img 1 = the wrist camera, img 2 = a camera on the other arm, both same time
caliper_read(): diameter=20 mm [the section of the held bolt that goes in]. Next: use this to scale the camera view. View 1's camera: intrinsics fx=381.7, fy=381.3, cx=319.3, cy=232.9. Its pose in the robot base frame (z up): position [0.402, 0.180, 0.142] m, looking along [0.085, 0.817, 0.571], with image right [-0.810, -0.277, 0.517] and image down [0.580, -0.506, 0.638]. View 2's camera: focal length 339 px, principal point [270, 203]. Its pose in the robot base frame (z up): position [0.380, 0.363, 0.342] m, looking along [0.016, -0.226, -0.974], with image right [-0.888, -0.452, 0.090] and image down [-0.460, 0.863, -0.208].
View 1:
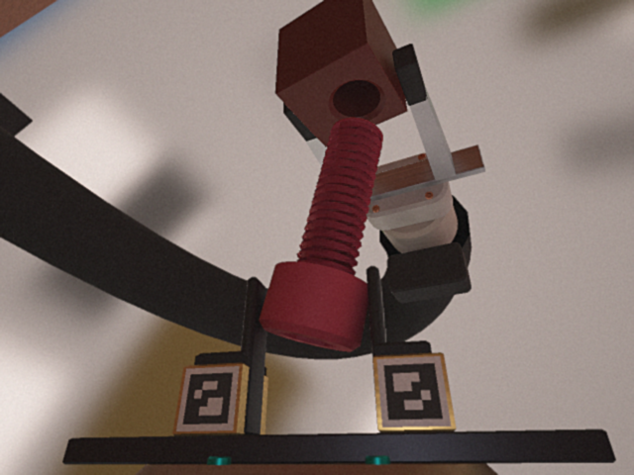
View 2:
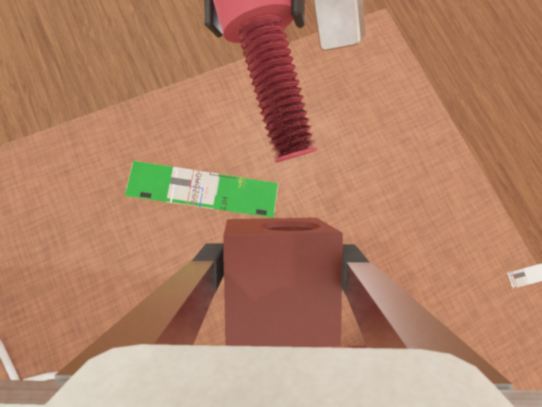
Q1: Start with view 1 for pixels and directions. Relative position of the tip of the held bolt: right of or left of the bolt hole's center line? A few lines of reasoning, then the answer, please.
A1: Tip at [357, 134], bolt hole at [356, 103]
Gap along the axis ≈ 27.9 mm
Pushed straight in, it lands at [353, 81]
Its miss has a component of 1.6 px left
Scale that way ≈ 2.44 px/mm
Offset = 1.6 / 2.44 = 0.7 mm
=> left

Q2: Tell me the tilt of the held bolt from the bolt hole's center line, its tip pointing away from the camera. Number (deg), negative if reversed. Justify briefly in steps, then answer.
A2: If it were straight, the held bolt would be seen about 48° from end-on
It's seen about 54° from end-on
Its tail end leans 54 - 48 = 6° away from the camera, so its tip points toward the camera
=> -6

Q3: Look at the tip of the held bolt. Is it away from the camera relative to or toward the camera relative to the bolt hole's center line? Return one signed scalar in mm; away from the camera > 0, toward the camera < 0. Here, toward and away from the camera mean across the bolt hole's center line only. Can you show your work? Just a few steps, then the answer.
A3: View 1: tip at [357, 134], bolt hole at [356, 103]
View 2: tip at [296, 156], bolt hole at [290, 225]
Let g be the gap along the axis, d the offset away from view 1's camera, and s the offset to the right in view 1
s ≈ -0.7 mm
In view 1 it looks 10.7 mm out along the axis: 0.69 g + 0.73 d = 10.7
In view 2 it looks 29.4 mm out along the axis: 0.99 g - 0.15 d - 0.04 s = 29.4
Solving: g = 27.9 mm, d = -11.7 mm
=> -11.7
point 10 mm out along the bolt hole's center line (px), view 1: [358, 120]
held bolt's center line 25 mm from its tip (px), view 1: [343, 193]
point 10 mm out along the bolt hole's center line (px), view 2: [290, 200]
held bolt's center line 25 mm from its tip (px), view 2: [280, 99]
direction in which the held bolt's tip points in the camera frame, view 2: [0.28, 0.96, 0.09]
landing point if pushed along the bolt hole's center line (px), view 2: [296, 221]

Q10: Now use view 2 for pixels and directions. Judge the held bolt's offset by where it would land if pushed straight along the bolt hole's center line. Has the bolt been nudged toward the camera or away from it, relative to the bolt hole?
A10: Away from it
